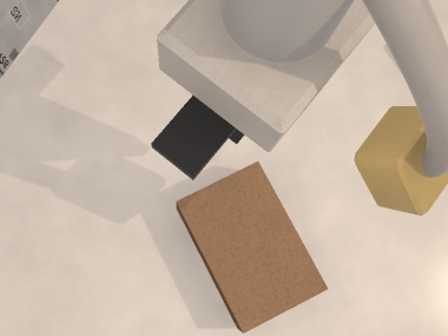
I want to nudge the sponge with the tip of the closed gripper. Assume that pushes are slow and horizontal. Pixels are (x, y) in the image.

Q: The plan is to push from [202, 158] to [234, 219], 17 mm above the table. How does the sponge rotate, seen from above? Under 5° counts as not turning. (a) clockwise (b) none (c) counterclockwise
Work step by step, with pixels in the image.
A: In the image, it goes mostly down.
The center of mass is at [247, 246].
The push's line passes through the center of mass.
Pushing down, through the center of mass, slides it with almost no turn.
Answer: b
